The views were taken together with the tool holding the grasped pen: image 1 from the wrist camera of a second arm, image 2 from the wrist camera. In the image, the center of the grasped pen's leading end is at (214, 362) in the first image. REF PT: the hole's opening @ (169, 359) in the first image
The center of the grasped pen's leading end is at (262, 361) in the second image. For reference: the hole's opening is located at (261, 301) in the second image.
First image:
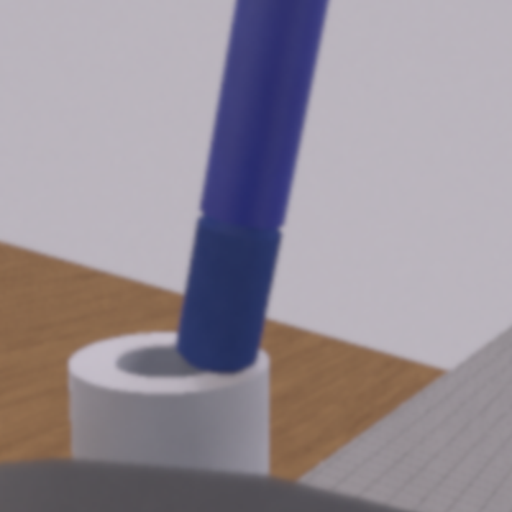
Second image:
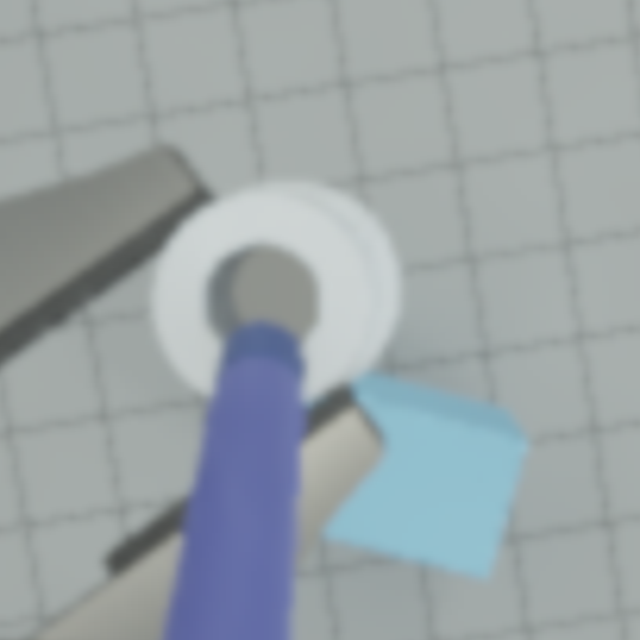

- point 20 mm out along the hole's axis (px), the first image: (166, 155)
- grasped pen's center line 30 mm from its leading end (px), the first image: (274, 42)
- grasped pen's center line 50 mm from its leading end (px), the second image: (241, 528)
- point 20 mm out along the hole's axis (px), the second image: (240, 310)
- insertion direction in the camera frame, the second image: [0.08, 0.00, 1.00]
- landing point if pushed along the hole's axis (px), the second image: (263, 361)
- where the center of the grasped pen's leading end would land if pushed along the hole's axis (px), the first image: (214, 369)
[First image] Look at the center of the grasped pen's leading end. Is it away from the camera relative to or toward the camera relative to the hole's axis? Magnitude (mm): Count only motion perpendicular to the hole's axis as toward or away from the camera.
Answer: toward, 3.2 mm
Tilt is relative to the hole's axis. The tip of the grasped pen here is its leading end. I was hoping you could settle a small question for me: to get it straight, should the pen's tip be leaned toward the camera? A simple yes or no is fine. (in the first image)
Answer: Yes
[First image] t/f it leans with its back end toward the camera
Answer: true
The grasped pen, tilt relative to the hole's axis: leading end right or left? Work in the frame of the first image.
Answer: left
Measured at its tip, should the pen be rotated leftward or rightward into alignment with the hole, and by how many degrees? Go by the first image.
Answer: Rightward, 10°
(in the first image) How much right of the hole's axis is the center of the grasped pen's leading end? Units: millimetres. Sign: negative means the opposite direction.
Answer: 4.3
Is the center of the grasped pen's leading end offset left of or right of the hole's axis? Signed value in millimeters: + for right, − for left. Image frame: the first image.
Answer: 4.3
